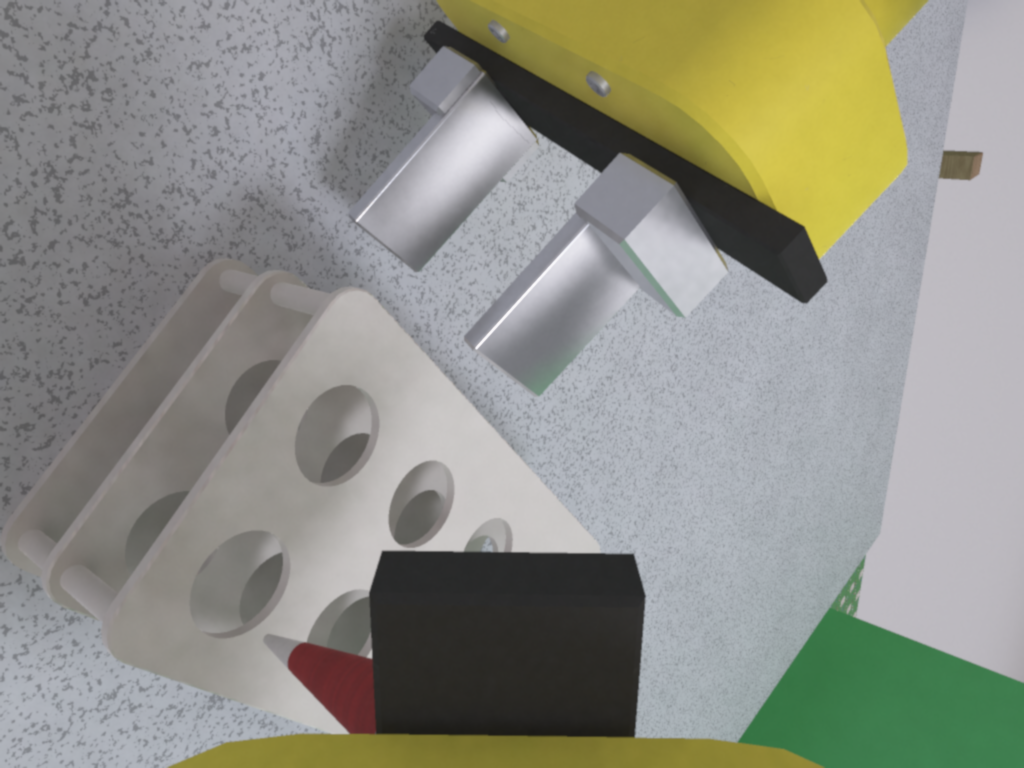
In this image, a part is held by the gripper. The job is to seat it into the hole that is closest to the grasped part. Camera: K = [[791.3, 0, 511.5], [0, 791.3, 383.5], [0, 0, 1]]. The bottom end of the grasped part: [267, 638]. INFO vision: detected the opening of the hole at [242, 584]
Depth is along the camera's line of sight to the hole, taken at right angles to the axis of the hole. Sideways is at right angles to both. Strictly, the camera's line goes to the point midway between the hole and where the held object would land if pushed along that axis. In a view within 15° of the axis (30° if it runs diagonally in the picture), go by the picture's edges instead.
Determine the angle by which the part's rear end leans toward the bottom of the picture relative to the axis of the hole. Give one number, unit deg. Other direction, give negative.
-4
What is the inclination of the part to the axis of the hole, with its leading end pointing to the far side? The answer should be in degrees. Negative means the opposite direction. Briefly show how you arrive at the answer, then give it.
Leading end at [267, 638]
20 mm back along its center line: [345, 683]
If it were straight, that would be at [338, 689]
The difference has a component of 2.6 px to the far side
At about 3.82 px/mm, that's 2.6 / 3.82 = 0.7 mm
Its rear end leans asin(0.7 / 20) = 2° that way, so its leading end points to the near side
Answer: -2
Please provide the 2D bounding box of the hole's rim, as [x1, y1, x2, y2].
[189, 530, 290, 638]
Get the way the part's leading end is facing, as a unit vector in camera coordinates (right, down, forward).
[-0.81, -0.19, 0.55]
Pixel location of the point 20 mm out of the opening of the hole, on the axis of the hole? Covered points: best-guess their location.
[309, 628]
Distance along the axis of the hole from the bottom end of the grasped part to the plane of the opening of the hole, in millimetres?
9.6 mm
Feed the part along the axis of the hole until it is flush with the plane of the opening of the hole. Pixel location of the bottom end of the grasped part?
[236, 617]
